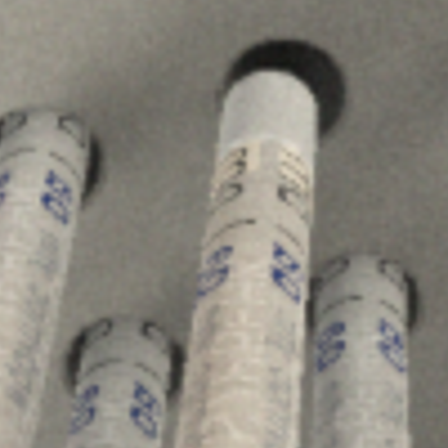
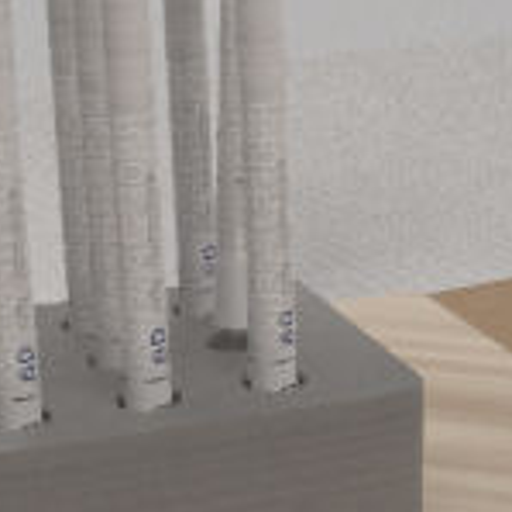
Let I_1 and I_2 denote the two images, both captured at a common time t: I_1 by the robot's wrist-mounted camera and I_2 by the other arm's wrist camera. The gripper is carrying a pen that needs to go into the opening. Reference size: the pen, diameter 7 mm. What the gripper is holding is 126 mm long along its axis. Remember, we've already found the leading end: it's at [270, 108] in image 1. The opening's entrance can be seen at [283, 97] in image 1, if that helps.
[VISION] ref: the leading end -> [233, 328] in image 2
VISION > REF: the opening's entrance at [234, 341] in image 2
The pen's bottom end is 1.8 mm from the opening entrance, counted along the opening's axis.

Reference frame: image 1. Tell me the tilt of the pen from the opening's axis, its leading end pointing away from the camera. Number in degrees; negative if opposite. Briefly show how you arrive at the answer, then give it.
If it were straight, the pen would be seen about 29° from end-on
It's seen about 25° from end-on
Its tail end leans 29 - 25 = 4° closer to the camera, so its leading end points farther from the camera
Final answer: 4
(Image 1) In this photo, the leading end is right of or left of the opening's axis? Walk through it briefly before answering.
Leading end at [270, 108], opening at [283, 97]
Gap along the axis ≈ 1.8 mm
Pushed straight in, it lands at [271, 97]
Its miss has a component of 12.8 px left
Scale that way ≈ 13.21 px/mm
Offset = 12.8 / 13.21 = 1.0 mm
Final answer: left
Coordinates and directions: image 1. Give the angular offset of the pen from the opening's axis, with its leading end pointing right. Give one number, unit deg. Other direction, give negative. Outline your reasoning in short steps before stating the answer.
Leading end at [270, 108]
30 mm back along its center line: [250, 306]
If it were straight, that would be at [255, 335]
The difference has a component of 6.7 px left
At about 15.6 px/mm, that's 6.7 / 15.6 = 0.4 mm
Its tail end leans asin(0.4 / 30) = 1° that way, so its leading end points right
Final answer: 1
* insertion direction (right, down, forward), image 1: [0.00, -0.40, 0.92]
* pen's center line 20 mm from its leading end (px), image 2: [237, 208]
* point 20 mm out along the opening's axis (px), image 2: [228, 221]
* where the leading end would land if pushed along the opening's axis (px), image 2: [234, 339]
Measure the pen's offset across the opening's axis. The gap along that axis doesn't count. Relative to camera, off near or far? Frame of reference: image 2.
Far
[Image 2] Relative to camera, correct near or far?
Near
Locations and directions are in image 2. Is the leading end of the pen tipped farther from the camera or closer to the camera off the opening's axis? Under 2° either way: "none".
none
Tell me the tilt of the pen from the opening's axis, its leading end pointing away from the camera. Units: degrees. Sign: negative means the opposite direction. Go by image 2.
-1
